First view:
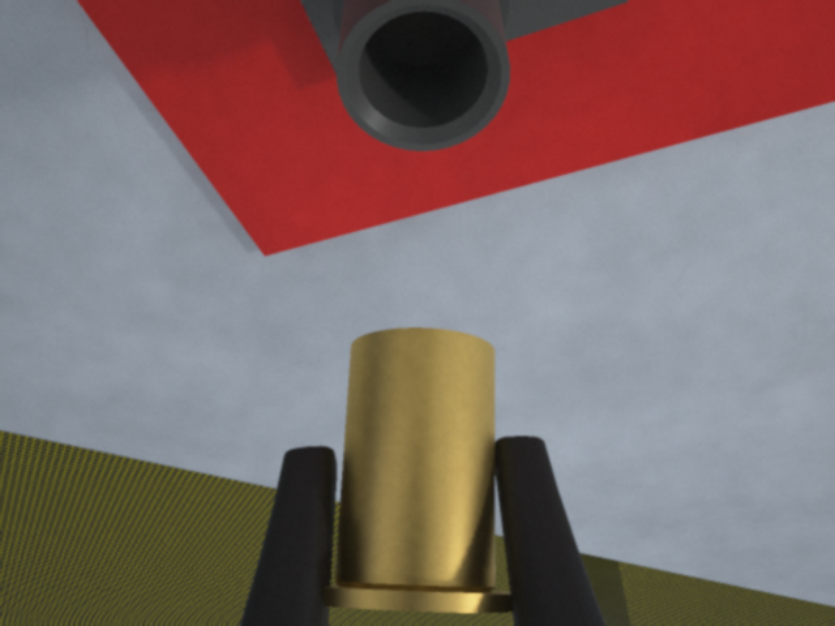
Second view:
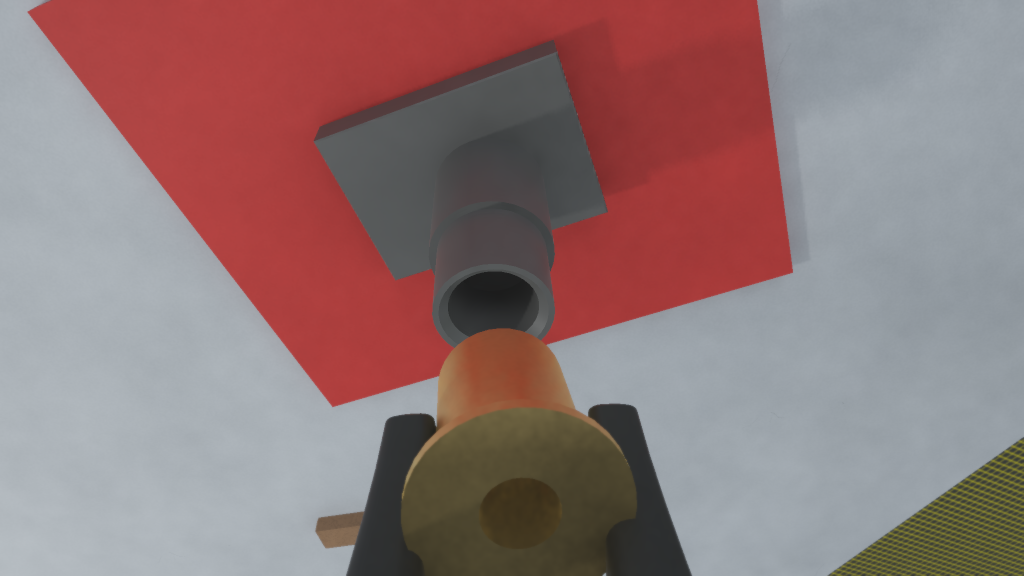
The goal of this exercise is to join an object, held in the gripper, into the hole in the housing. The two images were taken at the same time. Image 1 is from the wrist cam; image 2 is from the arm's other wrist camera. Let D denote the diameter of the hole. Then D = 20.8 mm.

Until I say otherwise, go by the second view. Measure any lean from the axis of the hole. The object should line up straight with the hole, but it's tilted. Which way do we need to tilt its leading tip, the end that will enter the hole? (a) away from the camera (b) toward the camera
b

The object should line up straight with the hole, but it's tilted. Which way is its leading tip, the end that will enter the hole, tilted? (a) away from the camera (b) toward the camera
a

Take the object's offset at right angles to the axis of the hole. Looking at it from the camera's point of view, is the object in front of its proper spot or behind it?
front

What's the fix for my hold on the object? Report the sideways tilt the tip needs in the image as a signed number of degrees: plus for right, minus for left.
3°

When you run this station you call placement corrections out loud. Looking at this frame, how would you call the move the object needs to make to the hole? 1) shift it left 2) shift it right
1

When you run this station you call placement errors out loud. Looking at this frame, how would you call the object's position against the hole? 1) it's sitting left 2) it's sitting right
2
